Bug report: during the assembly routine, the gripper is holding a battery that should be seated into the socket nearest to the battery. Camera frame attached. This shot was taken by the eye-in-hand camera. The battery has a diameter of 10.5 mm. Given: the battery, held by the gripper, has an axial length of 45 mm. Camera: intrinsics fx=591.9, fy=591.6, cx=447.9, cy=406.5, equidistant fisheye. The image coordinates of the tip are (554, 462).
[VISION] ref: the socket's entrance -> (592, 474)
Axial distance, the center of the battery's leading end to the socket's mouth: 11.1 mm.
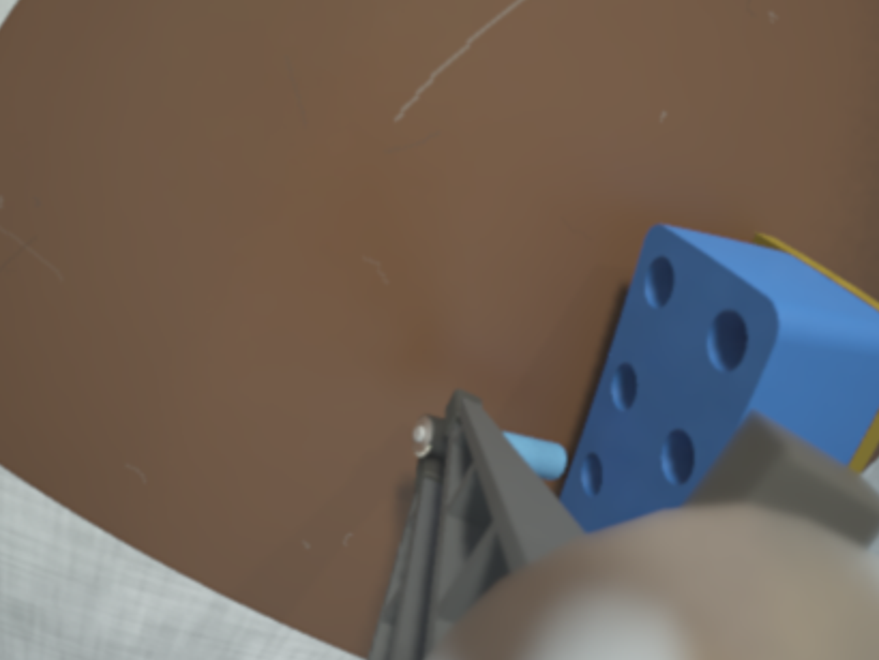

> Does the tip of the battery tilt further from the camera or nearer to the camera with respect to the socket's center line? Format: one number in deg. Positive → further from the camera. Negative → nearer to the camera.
18
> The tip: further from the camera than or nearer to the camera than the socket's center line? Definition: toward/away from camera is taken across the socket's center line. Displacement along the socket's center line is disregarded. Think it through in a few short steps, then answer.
Tip at (554, 462), socket at (592, 474)
Gap along the axis ≈ 11.1 mm
Pushed straight in, it lands at (588, 461)
Its miss has a component of 3.8 px further from the camera
Scale that way ≈ 1.59 px/mm
Offset = 3.8 / 1.59 = 2.4 mm
Answer: further
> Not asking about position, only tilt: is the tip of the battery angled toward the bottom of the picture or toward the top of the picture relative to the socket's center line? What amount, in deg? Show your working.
Tip at (554, 462)
30 mm back along its center line: (468, 444)
If it were straight, that would be at (452, 462)
The difference has a component of 16.8 px toward the top of the picture
At about 3.78 px/mm, that's 16.8 / 3.78 = 4.4 mm
Its rear end leans asin(4.4 / 30) = 8° that way, so its tip points toward the bottom of the picture
Answer: down, 8°
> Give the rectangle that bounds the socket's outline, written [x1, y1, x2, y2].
[582, 452, 602, 496]
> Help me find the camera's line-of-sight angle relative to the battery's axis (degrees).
49°
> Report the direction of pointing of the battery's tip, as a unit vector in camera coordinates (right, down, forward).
[0.84, 0.20, 0.51]
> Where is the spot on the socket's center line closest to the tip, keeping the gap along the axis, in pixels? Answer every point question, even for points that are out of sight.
(557, 475)
